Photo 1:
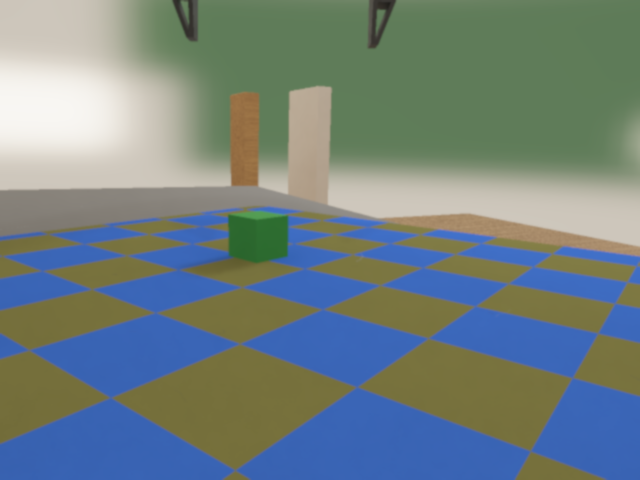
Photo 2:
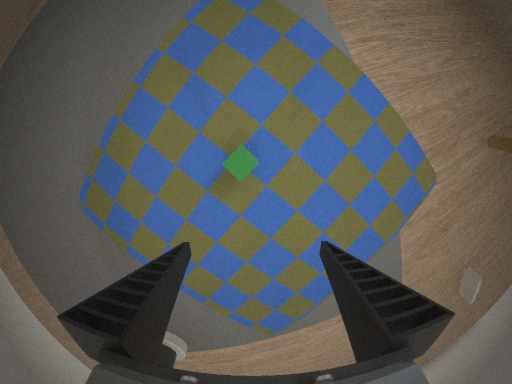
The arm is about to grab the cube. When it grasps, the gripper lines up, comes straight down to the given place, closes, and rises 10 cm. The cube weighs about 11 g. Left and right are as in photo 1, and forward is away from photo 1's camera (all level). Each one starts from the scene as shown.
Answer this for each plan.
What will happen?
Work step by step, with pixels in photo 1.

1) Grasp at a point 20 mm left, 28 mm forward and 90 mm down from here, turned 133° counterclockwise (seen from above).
Open fingertips: (206, 219) and (296, 239)
Their height above the table: 17 mm
Way in: clear.
The fingers overlap it by 7 mm from their tips.
Width at the pads: 23 mm
Once gripped, the pads press on it head-on.
Weight: about 11 g
Center of mass: (258, 235), 9 mm horizontally from the middle of where it's gripped
The pads can hold that.
Answer: It's held firmly, and lifts cleanly.

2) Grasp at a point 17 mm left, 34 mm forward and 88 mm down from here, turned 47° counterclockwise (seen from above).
Open fingertips: (196, 233) and (301, 218)
Their height above the table: 18 mm
Way in: clear.
The fingers overlap it by 6 mm from their tips.
Width at the pads: 23 mm
Once gripped, the pads press on it head-on.
Weight: about 11 g
Center of mass: (258, 235), 1 mm horizontally from the middle of where it's gripped
The pads can hold that.
Answer: It's held firmly, and lifts cleanly.

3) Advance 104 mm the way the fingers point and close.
Open fingertips: (200, 267) and (359, 269)
Their height above the table: 2 mm
Way in: clear.
Between the pads: nothing. They close 14 mm to the side of it.
Answer: The fingers miss it, and close on air.
